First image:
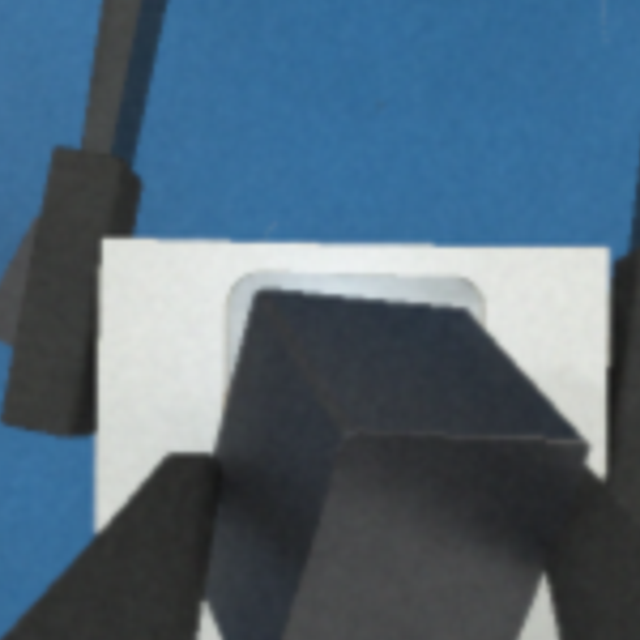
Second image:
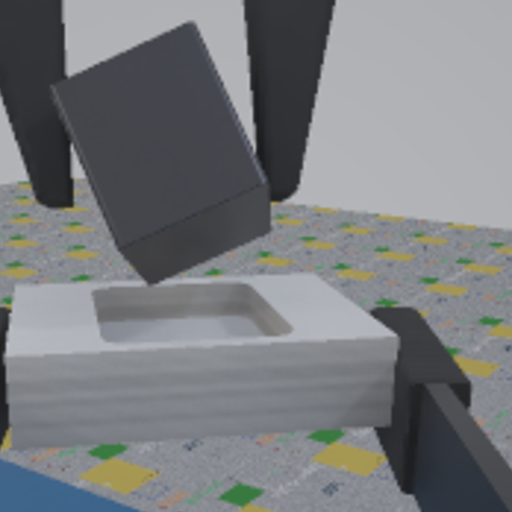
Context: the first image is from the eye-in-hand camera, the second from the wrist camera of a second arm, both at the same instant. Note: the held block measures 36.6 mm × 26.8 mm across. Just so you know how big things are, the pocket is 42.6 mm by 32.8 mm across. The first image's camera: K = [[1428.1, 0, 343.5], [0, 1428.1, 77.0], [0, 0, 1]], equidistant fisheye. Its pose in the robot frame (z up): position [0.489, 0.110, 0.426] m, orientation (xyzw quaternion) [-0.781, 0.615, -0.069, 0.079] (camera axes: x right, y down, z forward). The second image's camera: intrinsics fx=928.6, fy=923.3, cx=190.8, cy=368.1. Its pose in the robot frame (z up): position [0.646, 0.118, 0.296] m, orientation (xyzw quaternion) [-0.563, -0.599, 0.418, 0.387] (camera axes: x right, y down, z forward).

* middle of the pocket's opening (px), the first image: (353, 442)
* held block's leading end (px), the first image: (327, 437)
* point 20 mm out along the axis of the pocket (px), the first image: (355, 459)
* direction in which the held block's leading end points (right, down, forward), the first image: [-0.32, -0.30, 0.90]
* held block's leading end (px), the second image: (202, 240)
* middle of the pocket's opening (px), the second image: (184, 309)
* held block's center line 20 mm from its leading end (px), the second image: (159, 142)
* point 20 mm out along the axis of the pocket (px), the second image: (183, 201)
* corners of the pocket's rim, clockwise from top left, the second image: (90, 288), (247, 281), (300, 335), (102, 345)
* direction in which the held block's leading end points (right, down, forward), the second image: [0.40, 0.91, -0.11]
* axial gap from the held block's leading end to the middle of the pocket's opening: 13.1 mm
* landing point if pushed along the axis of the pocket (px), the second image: (203, 310)
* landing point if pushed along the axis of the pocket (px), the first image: (327, 428)

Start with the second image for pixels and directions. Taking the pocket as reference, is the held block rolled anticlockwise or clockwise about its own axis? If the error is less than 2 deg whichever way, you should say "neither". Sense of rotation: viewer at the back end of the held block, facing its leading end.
clockwise

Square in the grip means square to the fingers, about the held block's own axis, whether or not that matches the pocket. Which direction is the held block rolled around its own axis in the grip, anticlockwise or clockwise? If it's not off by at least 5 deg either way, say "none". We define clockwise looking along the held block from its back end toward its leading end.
clockwise

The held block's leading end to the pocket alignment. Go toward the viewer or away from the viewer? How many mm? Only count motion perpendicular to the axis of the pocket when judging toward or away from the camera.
1.3 mm away

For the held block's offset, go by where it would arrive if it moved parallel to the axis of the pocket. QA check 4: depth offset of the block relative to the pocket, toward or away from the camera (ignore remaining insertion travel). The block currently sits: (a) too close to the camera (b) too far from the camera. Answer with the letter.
a

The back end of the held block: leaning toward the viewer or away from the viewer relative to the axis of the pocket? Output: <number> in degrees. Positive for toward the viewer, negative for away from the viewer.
-24.5

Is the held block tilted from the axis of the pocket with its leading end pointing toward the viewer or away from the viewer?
toward

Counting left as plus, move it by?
3.4 mm

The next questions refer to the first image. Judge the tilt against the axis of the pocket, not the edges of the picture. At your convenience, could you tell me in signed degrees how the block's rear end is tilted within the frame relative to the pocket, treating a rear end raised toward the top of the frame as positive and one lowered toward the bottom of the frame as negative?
-26.2°

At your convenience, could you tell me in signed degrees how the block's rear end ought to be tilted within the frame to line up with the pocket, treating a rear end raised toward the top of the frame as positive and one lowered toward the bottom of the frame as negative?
+26.2°
